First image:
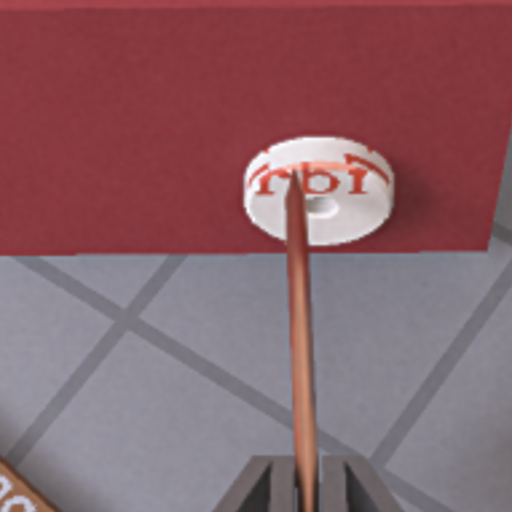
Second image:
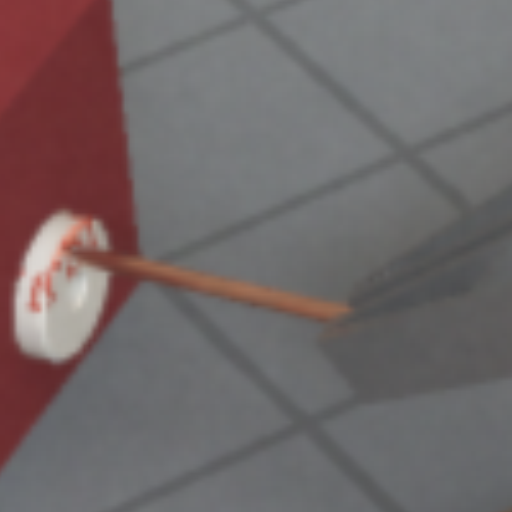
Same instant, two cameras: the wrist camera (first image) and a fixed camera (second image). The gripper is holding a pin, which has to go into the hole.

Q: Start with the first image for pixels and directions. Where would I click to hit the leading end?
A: (294, 168)
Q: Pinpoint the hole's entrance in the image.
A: (319, 208)
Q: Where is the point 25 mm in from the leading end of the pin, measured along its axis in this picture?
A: (306, 452)
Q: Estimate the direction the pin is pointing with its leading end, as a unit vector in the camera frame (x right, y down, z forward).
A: [-0.04, -0.95, 0.32]
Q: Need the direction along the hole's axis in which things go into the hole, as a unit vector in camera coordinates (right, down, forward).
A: [0.00, -0.93, 0.38]
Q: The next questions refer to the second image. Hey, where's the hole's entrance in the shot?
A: (77, 290)
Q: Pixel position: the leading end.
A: (62, 250)
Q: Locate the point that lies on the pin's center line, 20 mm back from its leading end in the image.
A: (277, 300)
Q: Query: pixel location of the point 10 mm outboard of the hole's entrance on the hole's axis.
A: (181, 312)
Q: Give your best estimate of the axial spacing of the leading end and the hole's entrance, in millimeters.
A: 0.2 mm
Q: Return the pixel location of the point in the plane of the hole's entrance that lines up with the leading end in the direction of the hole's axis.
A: (60, 250)
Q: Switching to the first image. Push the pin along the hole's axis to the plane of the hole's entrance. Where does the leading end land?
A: (294, 167)
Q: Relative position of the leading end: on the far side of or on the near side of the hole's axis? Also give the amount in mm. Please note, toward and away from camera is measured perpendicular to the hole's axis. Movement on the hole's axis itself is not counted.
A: near side, 6.1 mm
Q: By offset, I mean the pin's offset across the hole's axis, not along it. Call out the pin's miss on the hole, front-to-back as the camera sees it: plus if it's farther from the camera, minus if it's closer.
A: -6.1 mm
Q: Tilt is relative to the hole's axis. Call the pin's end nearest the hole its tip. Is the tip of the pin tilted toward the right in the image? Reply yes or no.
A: no
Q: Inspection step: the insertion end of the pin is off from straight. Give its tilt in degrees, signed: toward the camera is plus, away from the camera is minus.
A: 4°
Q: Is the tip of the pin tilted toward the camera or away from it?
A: toward
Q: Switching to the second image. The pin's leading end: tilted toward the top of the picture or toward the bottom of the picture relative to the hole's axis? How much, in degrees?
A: up, 1 deg
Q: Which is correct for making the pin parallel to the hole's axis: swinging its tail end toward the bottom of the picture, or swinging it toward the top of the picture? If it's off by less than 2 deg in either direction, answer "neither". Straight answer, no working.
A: neither
